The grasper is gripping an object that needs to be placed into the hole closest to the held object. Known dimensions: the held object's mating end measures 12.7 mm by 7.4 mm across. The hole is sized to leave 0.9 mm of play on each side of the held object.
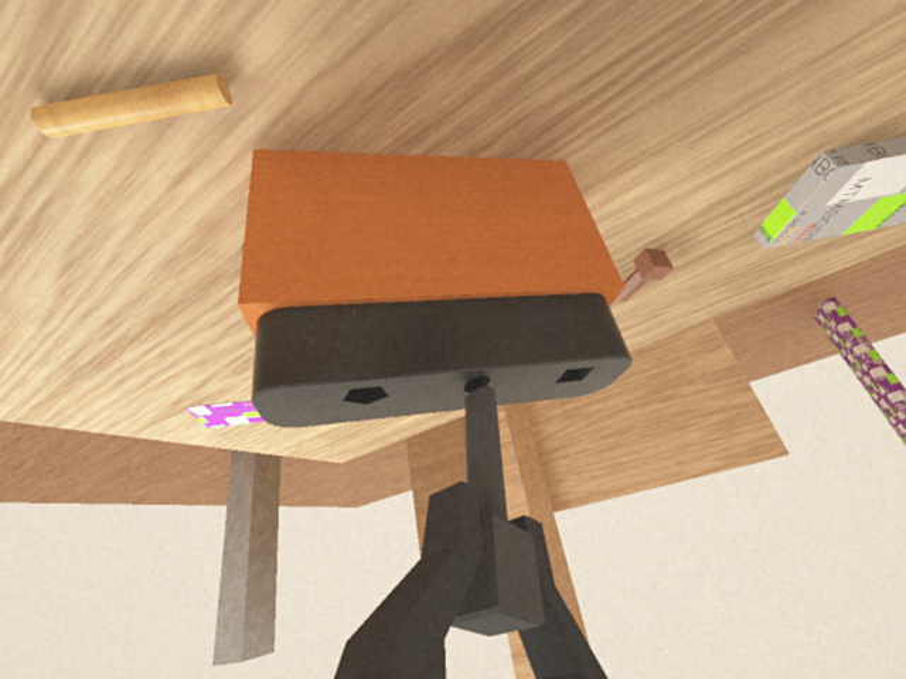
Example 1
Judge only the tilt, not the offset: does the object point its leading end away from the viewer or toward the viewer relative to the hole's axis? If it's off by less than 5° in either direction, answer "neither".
away
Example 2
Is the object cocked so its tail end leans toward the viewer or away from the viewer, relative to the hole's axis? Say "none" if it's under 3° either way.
toward
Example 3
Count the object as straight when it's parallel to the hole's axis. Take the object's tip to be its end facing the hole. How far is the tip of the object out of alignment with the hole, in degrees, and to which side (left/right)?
7.0 degrees, right
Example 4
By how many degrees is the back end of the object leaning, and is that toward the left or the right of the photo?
7.0°, toward the left.
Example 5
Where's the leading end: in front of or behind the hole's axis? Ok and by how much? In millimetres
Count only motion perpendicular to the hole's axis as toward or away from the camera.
behind, 2.0 mm
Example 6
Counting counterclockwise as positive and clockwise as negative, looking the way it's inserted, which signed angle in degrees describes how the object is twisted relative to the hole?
-39.1°
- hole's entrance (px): (476, 384)
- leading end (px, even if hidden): (479, 394)
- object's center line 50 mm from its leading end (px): (488, 532)
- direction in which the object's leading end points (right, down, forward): [-0.01, -0.68, 0.73]
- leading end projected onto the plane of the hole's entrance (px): (478, 386)
